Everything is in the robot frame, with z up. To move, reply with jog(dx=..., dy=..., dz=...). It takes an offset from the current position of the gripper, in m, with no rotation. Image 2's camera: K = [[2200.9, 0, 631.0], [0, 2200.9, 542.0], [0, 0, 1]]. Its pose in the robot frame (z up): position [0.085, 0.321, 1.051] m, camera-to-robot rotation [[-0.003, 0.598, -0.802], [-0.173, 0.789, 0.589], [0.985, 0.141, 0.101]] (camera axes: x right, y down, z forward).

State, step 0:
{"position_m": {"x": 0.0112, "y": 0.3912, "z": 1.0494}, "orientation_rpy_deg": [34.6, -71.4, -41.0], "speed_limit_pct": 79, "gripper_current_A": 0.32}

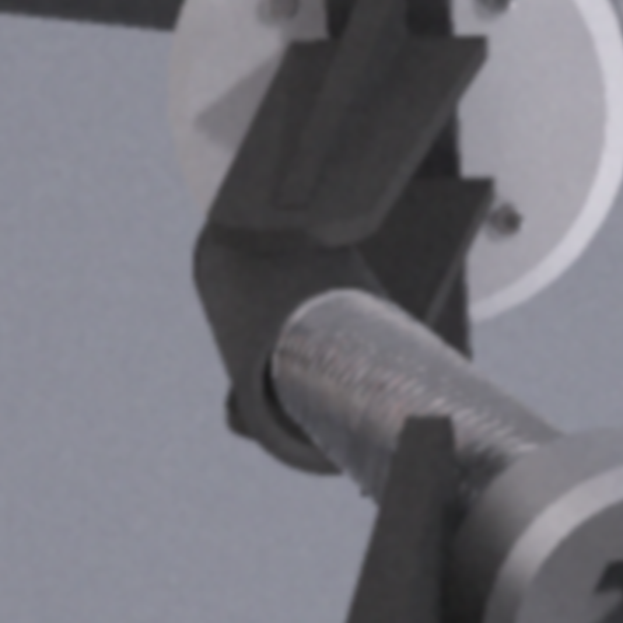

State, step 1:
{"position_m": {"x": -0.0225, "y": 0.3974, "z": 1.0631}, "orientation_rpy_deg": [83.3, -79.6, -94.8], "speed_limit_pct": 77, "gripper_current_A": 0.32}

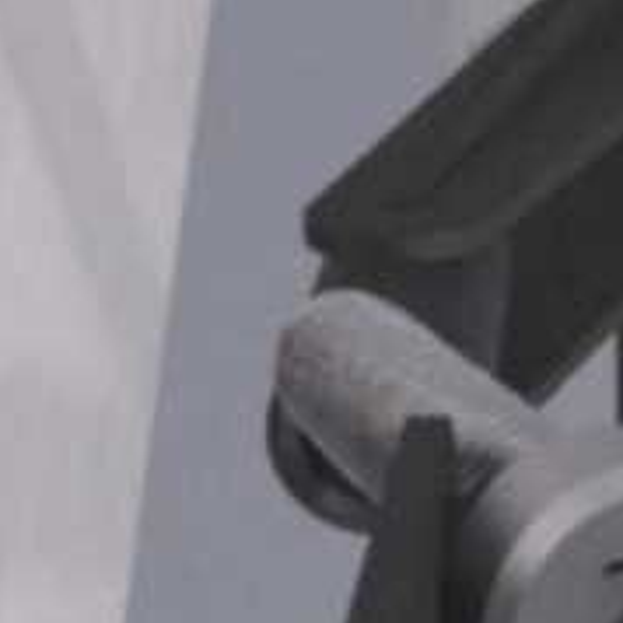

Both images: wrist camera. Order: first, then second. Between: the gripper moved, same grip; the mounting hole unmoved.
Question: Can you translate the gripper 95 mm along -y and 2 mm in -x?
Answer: jog(dx=-0.0020, dy=-0.0950, dz=0.0000)

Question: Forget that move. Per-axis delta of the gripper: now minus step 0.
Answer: {"x": -0.0337, "y": 0.0062, "z": 0.0137}

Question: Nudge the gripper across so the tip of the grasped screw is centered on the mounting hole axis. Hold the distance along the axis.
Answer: jog(dx=0.0015, dy=0.0069, dz=0.0031)
